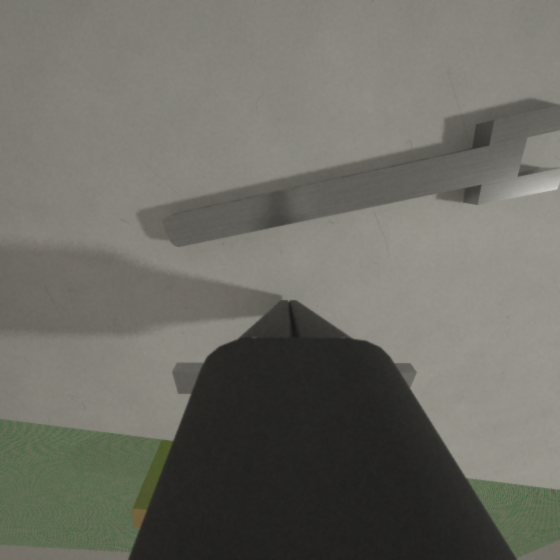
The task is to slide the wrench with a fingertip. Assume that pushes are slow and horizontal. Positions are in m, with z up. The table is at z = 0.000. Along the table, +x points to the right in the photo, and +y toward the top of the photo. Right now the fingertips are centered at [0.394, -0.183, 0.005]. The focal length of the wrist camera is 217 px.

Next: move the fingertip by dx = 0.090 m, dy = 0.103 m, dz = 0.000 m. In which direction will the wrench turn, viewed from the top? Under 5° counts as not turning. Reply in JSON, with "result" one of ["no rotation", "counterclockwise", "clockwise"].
{"result": "counterclockwise"}
